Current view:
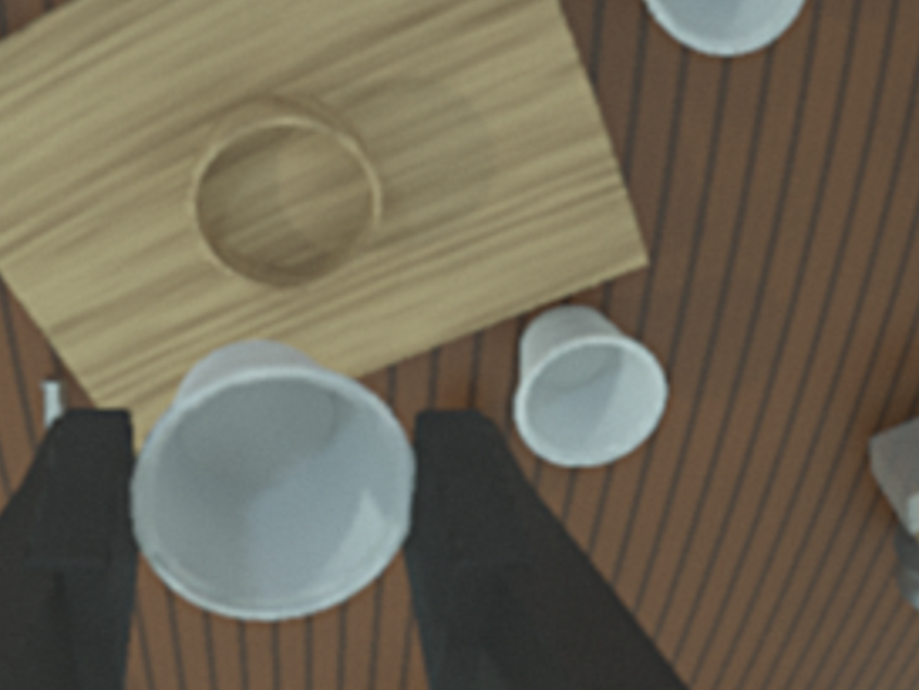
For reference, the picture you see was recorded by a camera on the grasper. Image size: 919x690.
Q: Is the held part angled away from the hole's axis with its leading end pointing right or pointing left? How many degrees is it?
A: 7° left

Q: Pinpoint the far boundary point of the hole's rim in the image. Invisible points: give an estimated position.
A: (284, 286)

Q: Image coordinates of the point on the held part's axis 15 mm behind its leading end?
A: (265, 459)

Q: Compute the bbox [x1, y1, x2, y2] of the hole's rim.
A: [196, 124, 374, 286]

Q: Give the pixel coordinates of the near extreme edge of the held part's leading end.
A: (253, 340)

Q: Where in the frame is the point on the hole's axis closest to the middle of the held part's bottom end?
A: (288, 384)

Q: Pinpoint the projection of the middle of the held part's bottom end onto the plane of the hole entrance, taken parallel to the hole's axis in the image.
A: (260, 234)

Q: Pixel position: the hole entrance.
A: (285, 208)

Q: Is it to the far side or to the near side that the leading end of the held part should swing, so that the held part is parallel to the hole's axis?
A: Near side

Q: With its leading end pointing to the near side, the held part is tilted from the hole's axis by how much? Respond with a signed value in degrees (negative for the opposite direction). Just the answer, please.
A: -11

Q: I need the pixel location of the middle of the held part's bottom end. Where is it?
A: (255, 417)

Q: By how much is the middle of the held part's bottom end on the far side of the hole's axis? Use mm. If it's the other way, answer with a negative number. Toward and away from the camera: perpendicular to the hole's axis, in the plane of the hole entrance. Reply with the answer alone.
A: 6.5

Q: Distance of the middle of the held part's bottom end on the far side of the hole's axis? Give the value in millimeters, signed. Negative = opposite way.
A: 6.5

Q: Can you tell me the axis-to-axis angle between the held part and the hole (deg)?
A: 13
